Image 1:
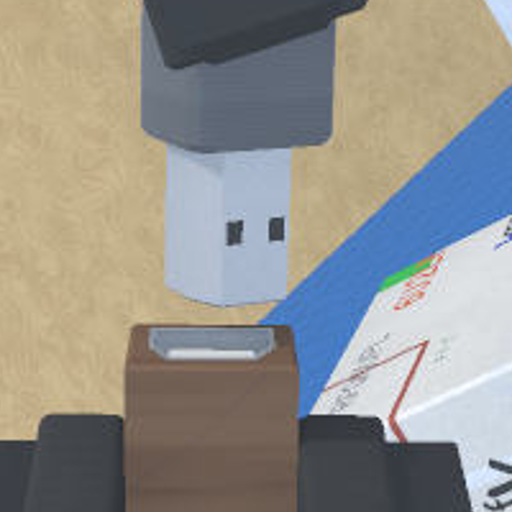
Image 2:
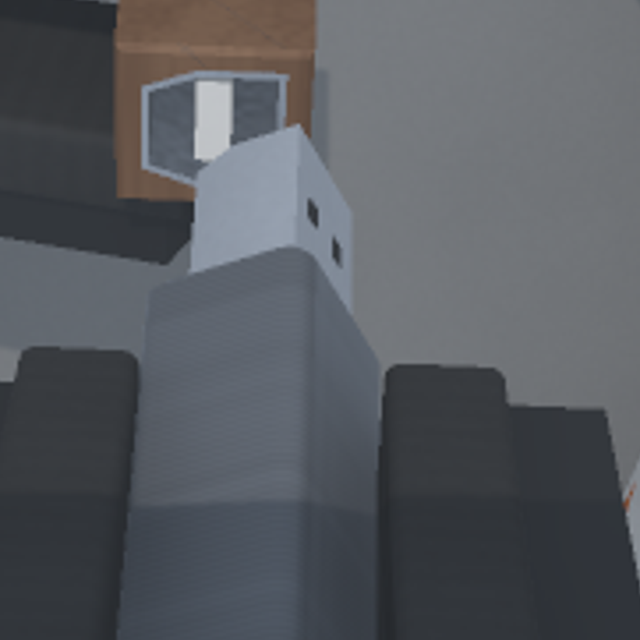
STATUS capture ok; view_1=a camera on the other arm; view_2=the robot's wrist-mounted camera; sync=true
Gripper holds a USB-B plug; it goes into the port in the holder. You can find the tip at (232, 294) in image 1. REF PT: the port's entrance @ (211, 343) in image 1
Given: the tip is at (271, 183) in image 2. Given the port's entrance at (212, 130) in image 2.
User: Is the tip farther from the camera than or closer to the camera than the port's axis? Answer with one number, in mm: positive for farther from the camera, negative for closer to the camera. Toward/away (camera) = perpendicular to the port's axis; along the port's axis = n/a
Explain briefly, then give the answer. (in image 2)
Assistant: Image 2: tip at (271, 183), port at (212, 130)
Image 1: tip at (232, 294), port at (211, 343)
Let g be the gap along the axis, d the offset away from image 2's camera, and s the offset to the right in image 2
s ≈ 3.7 mm
In image 2 it looks 3.0 mm out along the axis: 0.66 g + 0.75 d - 0.01 s = 3.0
In image 1 it looks 3.8 mm out along the axis: 0.96 g + 0.27 s = 3.8
Solving: g = 2.9 mm, d = 1.5 mm
Final answer: 1.5
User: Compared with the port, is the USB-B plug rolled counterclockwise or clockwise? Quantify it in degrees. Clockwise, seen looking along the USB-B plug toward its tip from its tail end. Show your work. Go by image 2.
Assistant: Across its tip, its midline runs from (217, 200) to (326, 166)
Matched to the port, that would run from (211, 181) to (331, 186)
So it's rolled about 26° counterclockwise
Final answer: 26° counterclockwise
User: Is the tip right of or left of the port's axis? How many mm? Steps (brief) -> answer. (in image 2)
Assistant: Tip at (271, 183), port at (212, 130)
Gap along the axis ≈ 2.9 mm
Pushed straight in, it lands at (272, 151)
Its miss has a component of 60.6 px right
Scale that way ≈ 16.27 px/mm
Offset = 60.6 / 16.27 = 3.7 mm
Final answer: 3.7 mm right
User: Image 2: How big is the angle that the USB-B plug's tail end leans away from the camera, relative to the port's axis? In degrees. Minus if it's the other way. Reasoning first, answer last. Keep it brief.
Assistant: Tip at (271, 183)
30 mm back along its center line: (253, 574)
If it were straight, that would be at (258, 570)
The difference has a component of 4.7 px farther from the camera
At about 11.94 px/mm, that's 4.7 / 11.94 = 0.4 mm
Its tail end leans asin(0.4 / 30) = 1° that way, so its tip points closer to the camera
Final answer: 1
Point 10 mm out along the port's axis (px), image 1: (212, 213)
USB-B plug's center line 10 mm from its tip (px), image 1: (234, 165)
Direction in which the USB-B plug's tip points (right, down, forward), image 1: [-0.02, 0.95, 0.30]
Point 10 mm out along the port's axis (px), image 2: (206, 243)
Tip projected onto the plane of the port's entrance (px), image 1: (231, 331)
